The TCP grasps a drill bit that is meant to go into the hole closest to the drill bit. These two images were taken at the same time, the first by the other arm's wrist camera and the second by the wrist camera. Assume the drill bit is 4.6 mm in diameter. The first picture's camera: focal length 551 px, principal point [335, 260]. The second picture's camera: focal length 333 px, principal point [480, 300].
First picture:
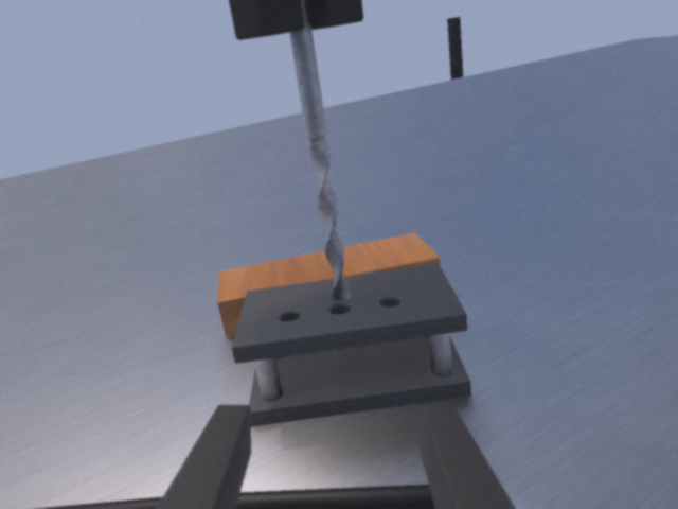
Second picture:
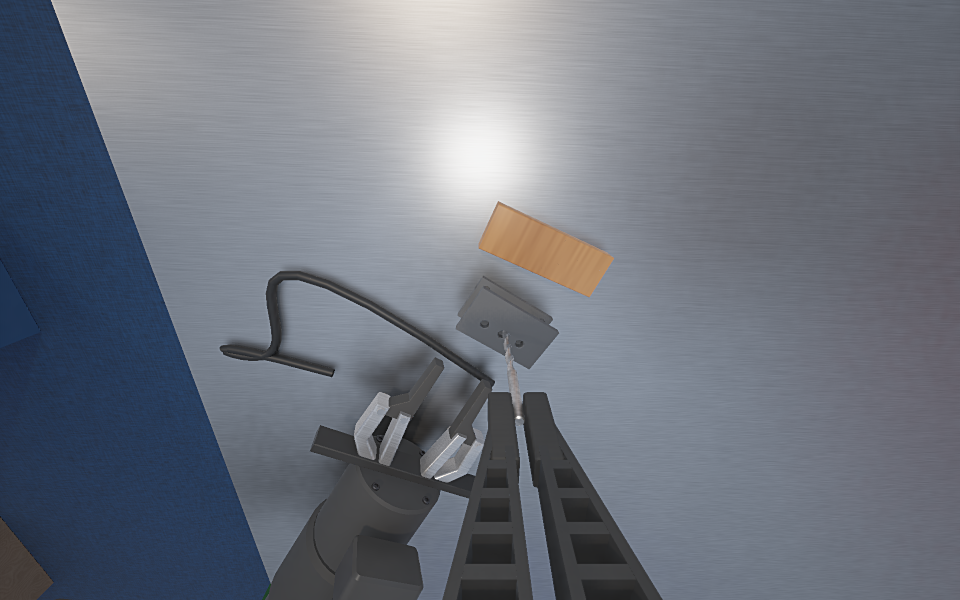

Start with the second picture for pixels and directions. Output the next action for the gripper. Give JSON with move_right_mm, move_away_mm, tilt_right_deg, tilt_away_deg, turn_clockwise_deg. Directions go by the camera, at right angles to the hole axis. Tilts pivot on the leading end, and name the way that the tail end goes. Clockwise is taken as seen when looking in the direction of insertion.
{"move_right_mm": -2.3, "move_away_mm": 1.6, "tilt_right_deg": 0, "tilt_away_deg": 0, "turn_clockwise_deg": 0}
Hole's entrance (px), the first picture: [340, 308]
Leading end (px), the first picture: [341, 298]
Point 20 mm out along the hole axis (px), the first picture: [327, 229]
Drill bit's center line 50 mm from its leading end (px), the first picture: [308, 82]
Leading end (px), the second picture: [506, 332]
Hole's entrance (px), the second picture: [502, 334]
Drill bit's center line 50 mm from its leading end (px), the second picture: [514, 389]
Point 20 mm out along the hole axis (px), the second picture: [504, 353]
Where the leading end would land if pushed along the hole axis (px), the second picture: [505, 331]
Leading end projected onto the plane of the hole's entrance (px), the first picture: [342, 303]
